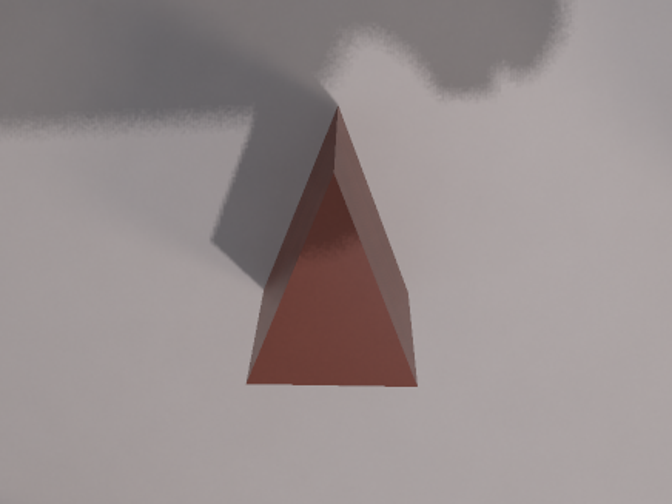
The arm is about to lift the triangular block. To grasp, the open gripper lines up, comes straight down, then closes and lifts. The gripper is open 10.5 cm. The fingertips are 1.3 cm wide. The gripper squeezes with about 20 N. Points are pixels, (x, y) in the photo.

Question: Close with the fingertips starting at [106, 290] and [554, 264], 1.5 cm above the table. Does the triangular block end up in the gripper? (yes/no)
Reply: yes
